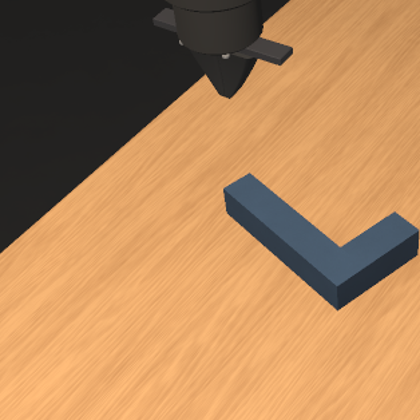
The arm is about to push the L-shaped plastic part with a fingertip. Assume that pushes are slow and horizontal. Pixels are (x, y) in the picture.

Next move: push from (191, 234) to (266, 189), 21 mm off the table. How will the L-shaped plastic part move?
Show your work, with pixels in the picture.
In the picture, it goes mostly right.
The center of mass is at (316, 242). Projected to the push's height, it's at (316, 234).
The push's line passes above the center of mass.
Pushing right, above the center of mass, turns it clockwise.
Answer: It slides, and turns clockwise by about 20° (seen from above).
